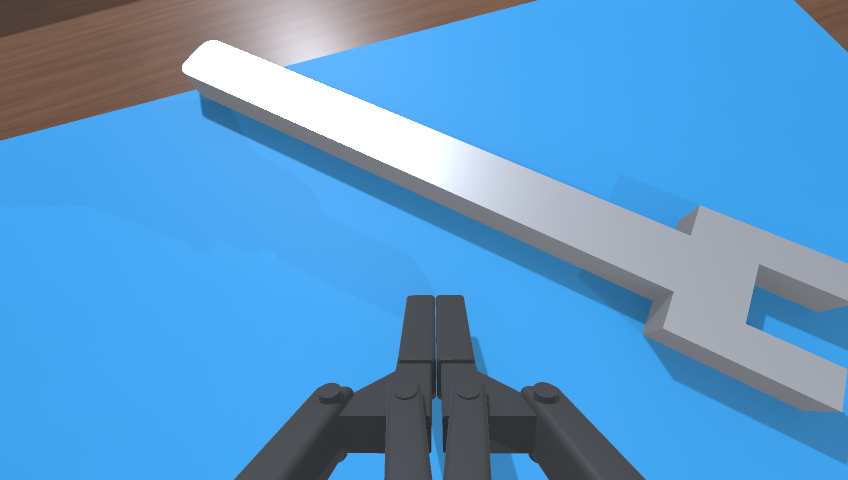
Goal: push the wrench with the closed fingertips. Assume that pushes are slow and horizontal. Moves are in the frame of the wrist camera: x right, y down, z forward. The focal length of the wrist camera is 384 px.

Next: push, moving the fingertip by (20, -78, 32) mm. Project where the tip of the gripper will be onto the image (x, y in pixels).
(482, 101)

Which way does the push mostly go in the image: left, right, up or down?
up

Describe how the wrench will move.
It slides, and turns clockwise by about 10° (seen from above).
